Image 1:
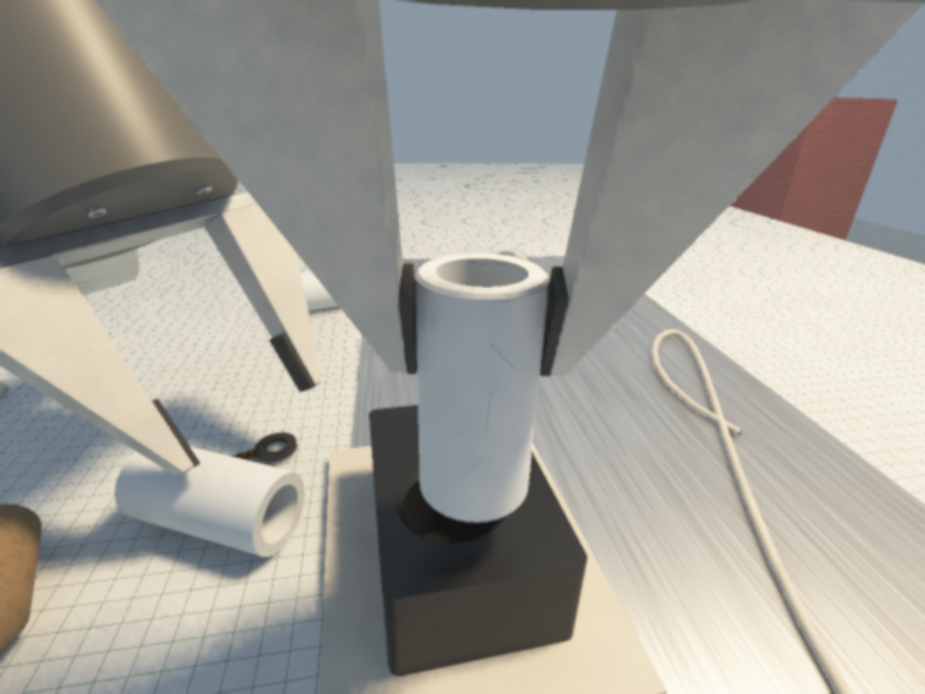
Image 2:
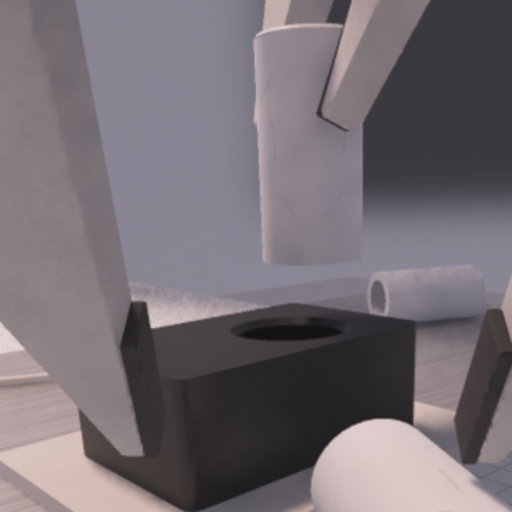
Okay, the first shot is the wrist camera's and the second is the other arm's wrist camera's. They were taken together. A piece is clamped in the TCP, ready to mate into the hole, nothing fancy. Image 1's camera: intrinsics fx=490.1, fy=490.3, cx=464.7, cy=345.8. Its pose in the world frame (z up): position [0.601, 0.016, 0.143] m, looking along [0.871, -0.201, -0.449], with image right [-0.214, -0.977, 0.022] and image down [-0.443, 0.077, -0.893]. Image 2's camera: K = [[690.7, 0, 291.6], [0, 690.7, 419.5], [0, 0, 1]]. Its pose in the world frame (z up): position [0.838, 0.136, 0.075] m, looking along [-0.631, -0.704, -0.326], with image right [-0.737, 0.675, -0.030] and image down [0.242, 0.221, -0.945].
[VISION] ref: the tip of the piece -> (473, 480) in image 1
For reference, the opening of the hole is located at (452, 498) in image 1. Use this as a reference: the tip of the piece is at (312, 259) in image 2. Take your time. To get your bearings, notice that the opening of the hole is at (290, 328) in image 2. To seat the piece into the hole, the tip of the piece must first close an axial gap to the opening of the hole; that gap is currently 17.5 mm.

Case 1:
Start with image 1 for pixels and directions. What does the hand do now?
Shift the piece 6.0 mm left and 11.3 mm away from the camera. Then guide it straight in.
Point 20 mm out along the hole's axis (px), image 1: (452, 445)
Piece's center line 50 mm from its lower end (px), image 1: (480, 304)
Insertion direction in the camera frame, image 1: [-0.02, 0.89, 0.45]
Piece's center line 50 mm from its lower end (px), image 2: (308, 66)
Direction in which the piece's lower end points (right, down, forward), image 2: [0.03, 0.94, 0.33]
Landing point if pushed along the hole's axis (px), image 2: (313, 320)
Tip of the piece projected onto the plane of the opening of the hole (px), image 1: (472, 528)
